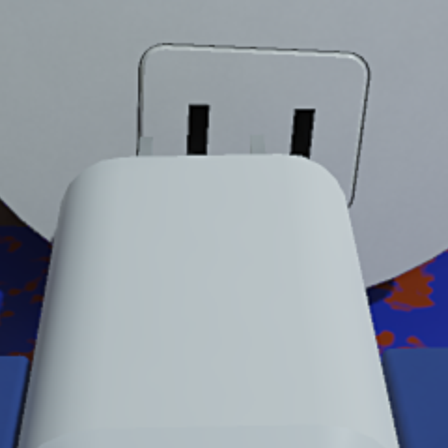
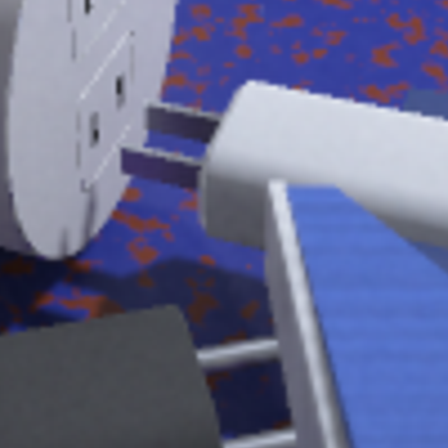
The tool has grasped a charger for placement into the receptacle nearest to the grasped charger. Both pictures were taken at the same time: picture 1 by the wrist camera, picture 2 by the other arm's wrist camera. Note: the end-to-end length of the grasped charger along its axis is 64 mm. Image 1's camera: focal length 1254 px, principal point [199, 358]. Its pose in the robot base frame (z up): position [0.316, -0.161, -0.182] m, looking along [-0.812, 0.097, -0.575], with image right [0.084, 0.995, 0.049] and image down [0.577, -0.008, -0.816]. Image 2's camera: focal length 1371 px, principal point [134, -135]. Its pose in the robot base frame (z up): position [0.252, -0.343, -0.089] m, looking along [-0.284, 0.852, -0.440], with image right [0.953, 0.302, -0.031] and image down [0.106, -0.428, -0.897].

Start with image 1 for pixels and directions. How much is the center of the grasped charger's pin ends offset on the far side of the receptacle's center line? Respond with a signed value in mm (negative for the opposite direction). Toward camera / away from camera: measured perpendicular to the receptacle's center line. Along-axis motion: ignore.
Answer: -0.9
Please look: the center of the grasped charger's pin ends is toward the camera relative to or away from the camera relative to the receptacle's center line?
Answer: Toward
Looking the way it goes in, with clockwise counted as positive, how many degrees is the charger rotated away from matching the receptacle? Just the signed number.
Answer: -4
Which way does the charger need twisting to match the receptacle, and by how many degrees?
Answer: Clockwise, 4°
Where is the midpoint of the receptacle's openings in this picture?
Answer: [249, 134]
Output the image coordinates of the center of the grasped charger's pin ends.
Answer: [202, 159]
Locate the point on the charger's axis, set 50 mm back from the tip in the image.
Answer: [207, 427]
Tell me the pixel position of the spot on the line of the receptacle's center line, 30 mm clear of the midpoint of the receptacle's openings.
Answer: [261, 261]
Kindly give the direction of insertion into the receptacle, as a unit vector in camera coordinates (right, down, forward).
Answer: [-0.01, -0.58, 0.82]
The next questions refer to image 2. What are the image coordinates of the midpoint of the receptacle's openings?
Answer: [107, 110]
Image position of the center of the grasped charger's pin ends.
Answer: [133, 135]
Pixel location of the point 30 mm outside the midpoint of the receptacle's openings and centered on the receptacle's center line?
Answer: [256, 143]
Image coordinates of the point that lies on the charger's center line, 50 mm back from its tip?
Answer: [399, 195]
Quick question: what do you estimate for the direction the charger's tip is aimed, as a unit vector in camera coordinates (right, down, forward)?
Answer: [-0.93, -0.14, 0.35]
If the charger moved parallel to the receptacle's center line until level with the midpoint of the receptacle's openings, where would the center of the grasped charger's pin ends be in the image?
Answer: [95, 126]
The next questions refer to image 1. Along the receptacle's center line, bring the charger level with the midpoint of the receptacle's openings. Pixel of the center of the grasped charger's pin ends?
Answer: [201, 130]
